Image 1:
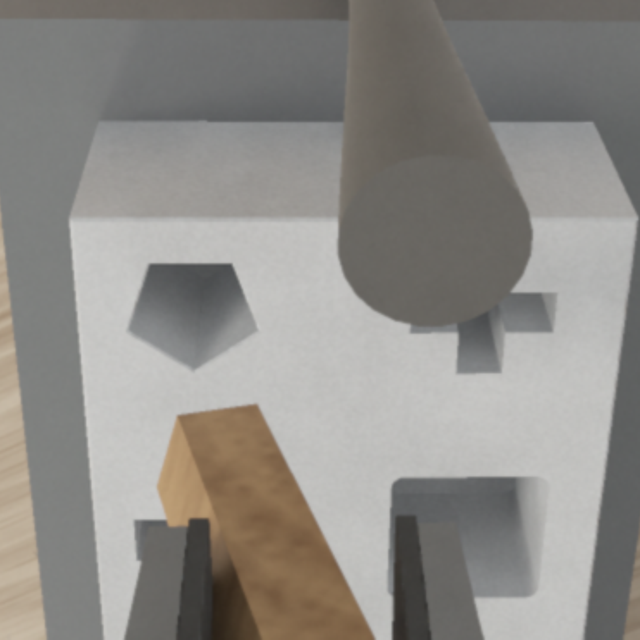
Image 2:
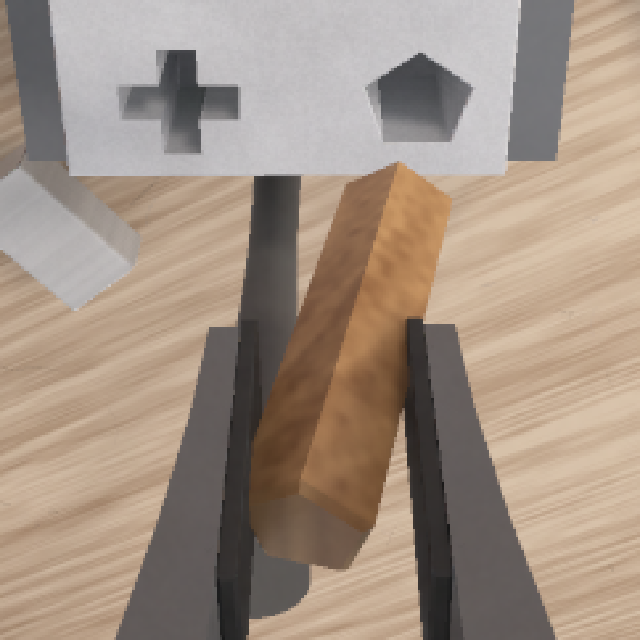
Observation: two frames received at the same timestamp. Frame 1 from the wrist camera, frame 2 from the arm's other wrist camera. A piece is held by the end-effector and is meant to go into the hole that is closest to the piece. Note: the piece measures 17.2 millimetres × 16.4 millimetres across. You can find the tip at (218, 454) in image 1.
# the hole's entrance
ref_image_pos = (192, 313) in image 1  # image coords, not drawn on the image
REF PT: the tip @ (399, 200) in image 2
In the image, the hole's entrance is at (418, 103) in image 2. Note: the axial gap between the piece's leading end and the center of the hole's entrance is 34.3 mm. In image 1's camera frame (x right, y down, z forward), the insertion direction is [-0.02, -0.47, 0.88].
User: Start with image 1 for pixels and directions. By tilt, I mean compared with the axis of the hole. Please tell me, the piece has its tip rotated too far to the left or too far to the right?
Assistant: Too far to the left.
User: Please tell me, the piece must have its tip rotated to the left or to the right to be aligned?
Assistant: To the right.
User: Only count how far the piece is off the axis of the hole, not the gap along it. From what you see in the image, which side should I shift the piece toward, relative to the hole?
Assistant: The left
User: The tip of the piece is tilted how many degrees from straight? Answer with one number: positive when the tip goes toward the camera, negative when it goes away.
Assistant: -10°
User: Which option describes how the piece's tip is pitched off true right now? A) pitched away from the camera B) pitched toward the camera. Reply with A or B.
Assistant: A
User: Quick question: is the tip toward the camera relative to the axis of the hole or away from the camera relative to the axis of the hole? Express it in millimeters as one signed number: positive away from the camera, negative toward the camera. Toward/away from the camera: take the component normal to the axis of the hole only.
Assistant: 0.4
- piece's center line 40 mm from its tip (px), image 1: (292, 632)
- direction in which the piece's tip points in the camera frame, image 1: [-0.26, -0.33, 0.91]
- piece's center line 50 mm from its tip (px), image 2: (323, 458)
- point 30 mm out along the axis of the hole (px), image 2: (431, 190)
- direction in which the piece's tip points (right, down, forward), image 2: [0.23, -0.57, 0.79]
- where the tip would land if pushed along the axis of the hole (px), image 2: (389, 98)
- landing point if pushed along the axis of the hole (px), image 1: (228, 318)
